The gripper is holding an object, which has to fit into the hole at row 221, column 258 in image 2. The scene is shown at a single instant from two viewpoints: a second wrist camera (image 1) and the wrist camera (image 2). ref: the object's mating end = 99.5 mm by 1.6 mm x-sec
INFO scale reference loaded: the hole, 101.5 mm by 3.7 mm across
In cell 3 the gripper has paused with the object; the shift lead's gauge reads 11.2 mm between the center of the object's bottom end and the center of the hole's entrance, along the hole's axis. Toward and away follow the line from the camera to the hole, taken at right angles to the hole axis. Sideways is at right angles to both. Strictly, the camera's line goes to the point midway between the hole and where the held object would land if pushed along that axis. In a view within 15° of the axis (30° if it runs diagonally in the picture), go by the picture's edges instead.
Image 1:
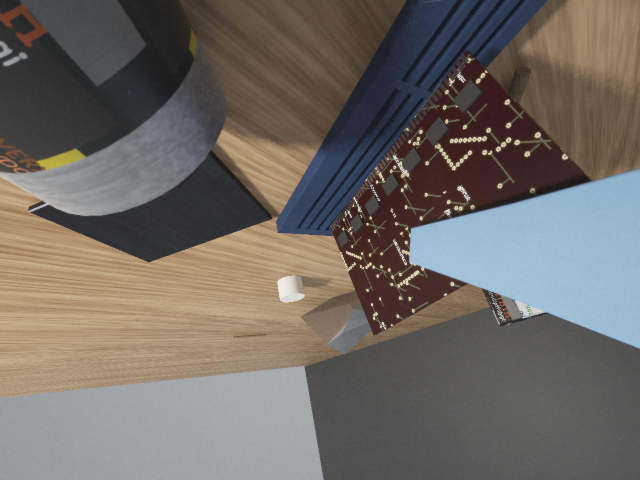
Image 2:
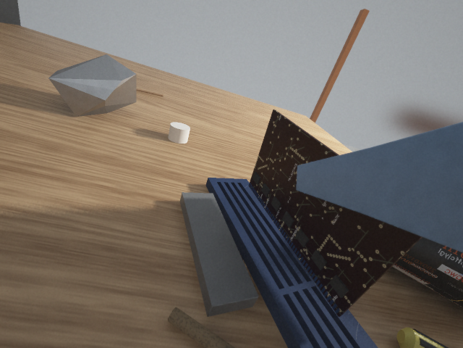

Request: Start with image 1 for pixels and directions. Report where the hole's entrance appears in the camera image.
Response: [347, 178]

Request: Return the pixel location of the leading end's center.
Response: [380, 162]

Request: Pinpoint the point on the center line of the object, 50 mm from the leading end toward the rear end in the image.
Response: [435, 259]

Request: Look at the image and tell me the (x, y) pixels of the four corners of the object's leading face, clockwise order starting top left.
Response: [459, 57], [462, 58], [334, 223], [331, 223]

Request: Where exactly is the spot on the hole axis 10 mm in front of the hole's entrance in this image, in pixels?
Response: [352, 193]

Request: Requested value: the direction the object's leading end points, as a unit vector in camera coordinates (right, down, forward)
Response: [-0.32, -0.84, 0.44]

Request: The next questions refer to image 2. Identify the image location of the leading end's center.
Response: [282, 234]

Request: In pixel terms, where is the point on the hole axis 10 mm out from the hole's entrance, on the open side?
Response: [263, 210]

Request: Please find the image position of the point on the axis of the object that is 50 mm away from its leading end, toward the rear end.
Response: [315, 169]

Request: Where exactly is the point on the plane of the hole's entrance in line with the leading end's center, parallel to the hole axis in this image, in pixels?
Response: [275, 246]

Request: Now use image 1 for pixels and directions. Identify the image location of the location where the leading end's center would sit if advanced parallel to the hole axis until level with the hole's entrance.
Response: [373, 144]

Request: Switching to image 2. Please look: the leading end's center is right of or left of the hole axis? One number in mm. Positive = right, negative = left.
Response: +18.3

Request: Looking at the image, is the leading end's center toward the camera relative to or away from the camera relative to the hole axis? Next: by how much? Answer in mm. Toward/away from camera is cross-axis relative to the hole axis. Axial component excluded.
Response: toward, 15.7 mm

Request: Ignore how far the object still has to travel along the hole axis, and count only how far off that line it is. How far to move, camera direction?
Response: 15.7 mm away from the camera.

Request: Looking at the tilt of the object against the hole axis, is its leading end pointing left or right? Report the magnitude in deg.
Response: right, 2°

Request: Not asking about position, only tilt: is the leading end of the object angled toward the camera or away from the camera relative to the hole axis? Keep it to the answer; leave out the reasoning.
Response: away

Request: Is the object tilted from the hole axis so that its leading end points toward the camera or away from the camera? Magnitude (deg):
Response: away, 7°

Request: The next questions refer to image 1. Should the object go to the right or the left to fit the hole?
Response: It should go to the left.

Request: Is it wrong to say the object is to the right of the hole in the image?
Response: No
